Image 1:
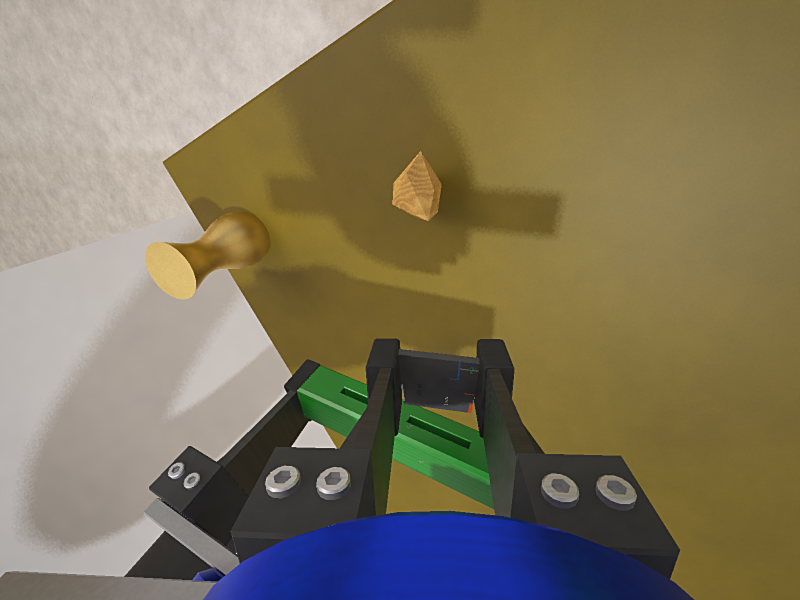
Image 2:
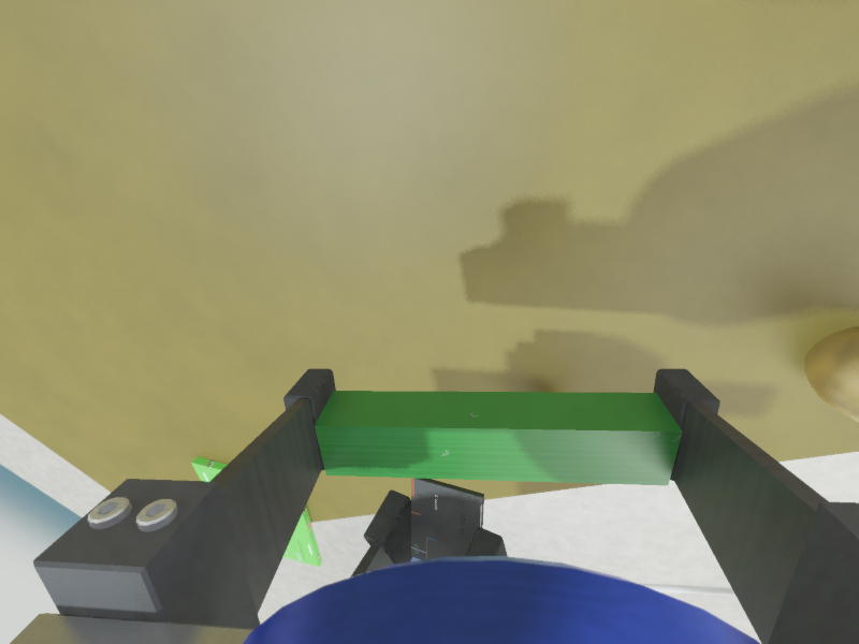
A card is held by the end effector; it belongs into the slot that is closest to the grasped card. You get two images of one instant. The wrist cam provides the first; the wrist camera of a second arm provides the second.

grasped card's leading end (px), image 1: (437, 406)
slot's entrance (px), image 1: (438, 431)
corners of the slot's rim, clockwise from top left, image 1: (410, 415), (471, 441), (468, 448), (406, 421)
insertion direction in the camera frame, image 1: [0.02, 0.79, 0.61]
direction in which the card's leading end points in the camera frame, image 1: [0.05, 0.67, 0.74]
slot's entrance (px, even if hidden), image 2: (439, 459)
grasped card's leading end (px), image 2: (446, 485)
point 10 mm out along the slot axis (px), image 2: (441, 484)
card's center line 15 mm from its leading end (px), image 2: (445, 524)
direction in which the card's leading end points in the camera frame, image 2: [0.01, -0.96, -0.27]
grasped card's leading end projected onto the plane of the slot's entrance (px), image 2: (444, 455)
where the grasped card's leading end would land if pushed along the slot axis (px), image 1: (436, 426)

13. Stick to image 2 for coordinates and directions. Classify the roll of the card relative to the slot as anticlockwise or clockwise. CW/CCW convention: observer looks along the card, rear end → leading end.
anticlockwise

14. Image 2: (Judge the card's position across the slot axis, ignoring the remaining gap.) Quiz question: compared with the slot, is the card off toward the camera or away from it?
Away from it

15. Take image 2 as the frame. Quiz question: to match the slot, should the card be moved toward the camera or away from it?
Toward it

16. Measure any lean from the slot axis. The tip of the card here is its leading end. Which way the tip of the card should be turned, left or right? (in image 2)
It should be turned to the left.

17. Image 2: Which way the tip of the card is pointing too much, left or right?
It points too much to the right.

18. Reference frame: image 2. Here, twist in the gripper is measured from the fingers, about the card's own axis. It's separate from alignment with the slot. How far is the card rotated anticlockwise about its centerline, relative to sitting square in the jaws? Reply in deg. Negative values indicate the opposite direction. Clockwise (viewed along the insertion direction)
-7

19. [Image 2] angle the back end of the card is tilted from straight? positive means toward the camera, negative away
+10°

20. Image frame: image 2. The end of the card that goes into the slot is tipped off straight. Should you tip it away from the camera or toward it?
toward

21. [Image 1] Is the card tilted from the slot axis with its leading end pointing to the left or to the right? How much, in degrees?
1° right
